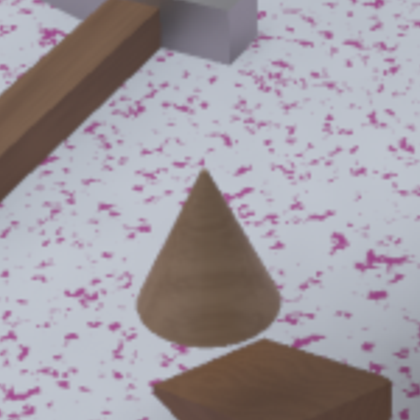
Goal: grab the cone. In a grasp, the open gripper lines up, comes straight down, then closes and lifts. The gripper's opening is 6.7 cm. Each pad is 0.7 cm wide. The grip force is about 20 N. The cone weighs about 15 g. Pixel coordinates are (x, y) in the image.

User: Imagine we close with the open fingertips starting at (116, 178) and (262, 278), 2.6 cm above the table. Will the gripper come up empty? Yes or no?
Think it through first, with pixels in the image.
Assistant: Way in: clear.
The fingers overlap it by 2.2 cm from their tips.
Width at the pads: 2.0 cm
Once gripped, the pads press on it about 25° from head-on.
Weight: about 15 g
Center of mass: (207, 268), 0.2 cm horizontally from the middle of where it's gripped
The pads can hold that.
Answer: No
